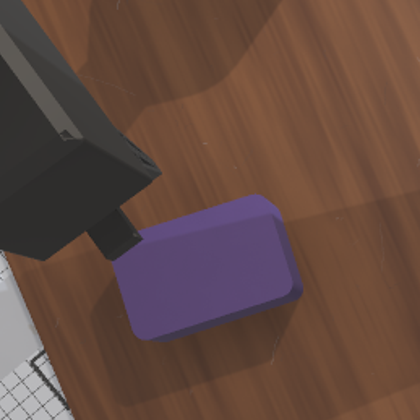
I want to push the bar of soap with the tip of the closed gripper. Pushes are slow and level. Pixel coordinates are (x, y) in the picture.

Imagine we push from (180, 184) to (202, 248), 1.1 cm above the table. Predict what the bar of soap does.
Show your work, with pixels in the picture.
In the picture, it goes mostly down.
The center of mass is at (208, 269).
The push's line passes through the center of mass.
Pushing down, through the center of mass, slides it with almost no turn.
Answer: It slides along with almost no turn.
